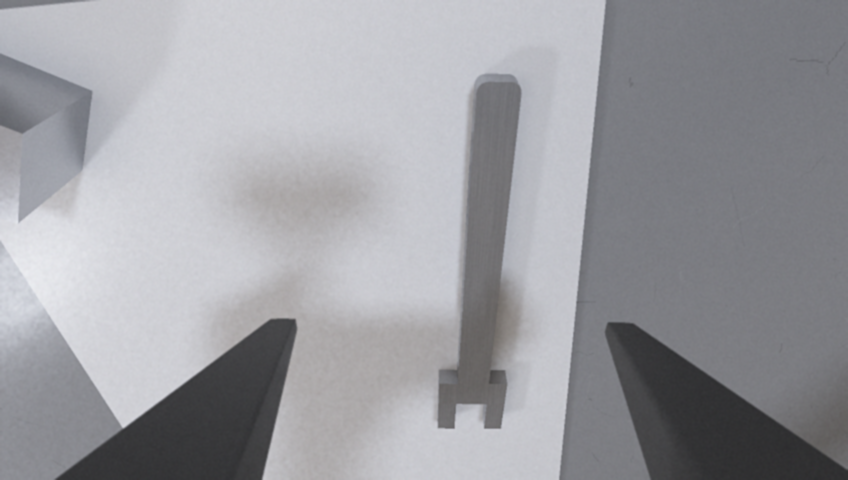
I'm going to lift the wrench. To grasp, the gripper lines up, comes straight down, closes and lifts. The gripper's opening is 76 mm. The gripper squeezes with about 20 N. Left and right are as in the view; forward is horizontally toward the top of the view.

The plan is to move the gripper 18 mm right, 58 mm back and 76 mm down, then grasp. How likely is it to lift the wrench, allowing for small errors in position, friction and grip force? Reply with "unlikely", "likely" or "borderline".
likely

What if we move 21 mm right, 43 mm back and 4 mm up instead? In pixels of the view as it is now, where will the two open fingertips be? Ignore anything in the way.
(386, 447) and (652, 450)

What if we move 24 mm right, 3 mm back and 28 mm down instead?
(398, 264) and (657, 267)

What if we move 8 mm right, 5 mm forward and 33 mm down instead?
(344, 233) and (604, 236)
